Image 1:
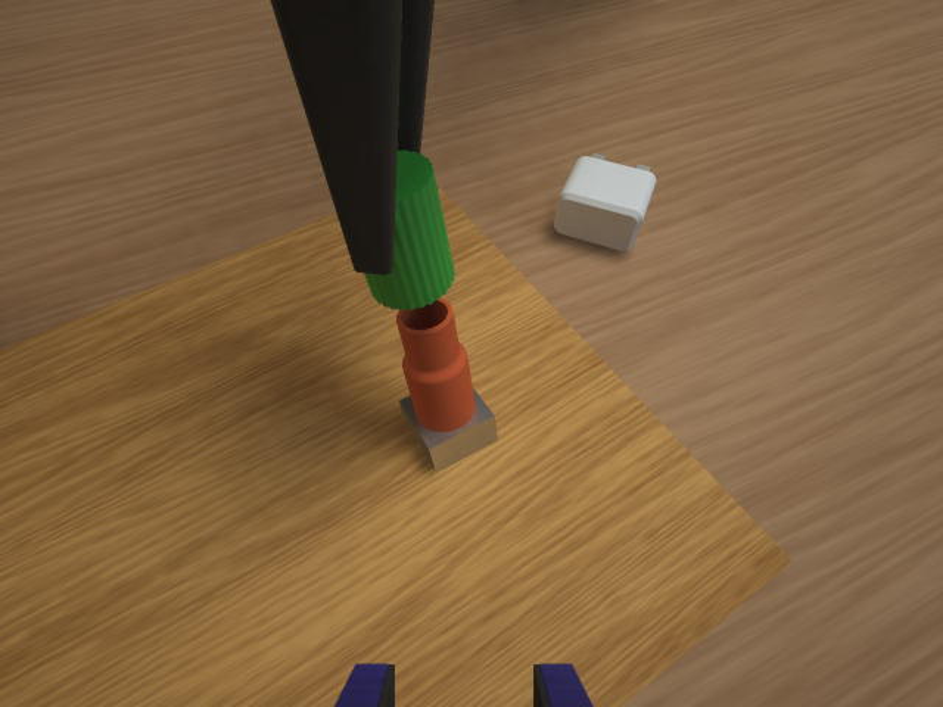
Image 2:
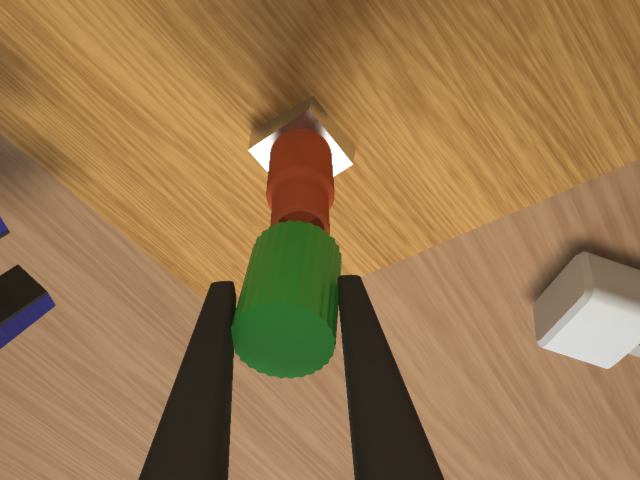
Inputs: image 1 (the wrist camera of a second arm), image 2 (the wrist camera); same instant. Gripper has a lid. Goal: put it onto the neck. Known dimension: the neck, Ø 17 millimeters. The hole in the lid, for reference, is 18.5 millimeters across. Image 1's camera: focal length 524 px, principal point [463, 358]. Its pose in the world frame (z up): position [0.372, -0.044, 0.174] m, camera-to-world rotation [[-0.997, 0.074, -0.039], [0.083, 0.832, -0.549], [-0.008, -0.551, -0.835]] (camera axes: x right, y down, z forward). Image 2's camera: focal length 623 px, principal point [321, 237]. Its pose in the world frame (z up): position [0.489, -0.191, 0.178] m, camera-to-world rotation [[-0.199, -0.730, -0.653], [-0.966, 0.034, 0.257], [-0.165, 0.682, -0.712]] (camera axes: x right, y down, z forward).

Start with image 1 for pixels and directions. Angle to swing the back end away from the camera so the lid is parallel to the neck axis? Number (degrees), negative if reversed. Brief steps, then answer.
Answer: Leading end at [412, 279]
10 mm back along its center line: [404, 250]
If it were straight, that would be at [405, 248]
The difference has a component of 1.7 px toward the camera
At about 2.08 px/mm, that's 1.7 / 2.08 = 0.8 mm
Its back end leans asin(0.8 / 10) = 5° that way, so its leading end points away from the camera
Final answer: 5
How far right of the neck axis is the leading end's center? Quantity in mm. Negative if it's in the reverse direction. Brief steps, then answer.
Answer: Leading end at [412, 279], neck at [424, 314]
Gap along the axis ≈ 13.1 mm
Pushed straight on, it lands at [421, 315]
Its miss has a component of 3.5 px left
Scale that way ≈ 3.43 px/mm
Offset = 3.5 / 3.43 = 1.0 mm
Final answer: -1.0
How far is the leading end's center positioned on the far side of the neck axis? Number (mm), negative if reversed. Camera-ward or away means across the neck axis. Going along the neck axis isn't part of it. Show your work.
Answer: Image 1: leading end at [412, 279], neck at [424, 314]
Image 2: leading end at [296, 257], neck at [300, 231]
Let g be the gap along the axis, d the offset away from image 1's camera, and s the offset to the right in image 1
s ≈ -1.0 mm
In image 1 it looks 9.9 mm out along the axis: 0.78 g + 0.63 d = 9.9
In image 2 it looks -0.7 mm across the axis (right is positive): 0.94 d + 0.35 s = -0.7
Solving: g = 13.0 mm, d = -0.4 mm
Final answer: -0.4
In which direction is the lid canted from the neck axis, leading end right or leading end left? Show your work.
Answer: Leading end at [412, 279]
10 mm back along its center line: [404, 250]
If it were straight, that would be at [405, 248]
The difference has a component of 1.7 px left
At about 3.85 px/mm, that's 1.7 / 3.85 = 0.4 mm
Its back end leans asin(0.4 / 10) = 2° that way, so its leading end points right
Final answer: right
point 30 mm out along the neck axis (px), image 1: [403, 223]
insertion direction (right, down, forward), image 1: [0.12, 0.70, 0.70]
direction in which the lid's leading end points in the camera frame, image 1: [0.15, 0.63, 0.76]
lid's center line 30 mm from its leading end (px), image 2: [283, 338]
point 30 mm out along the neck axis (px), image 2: [299, 303]
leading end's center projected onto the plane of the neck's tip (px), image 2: [297, 229]
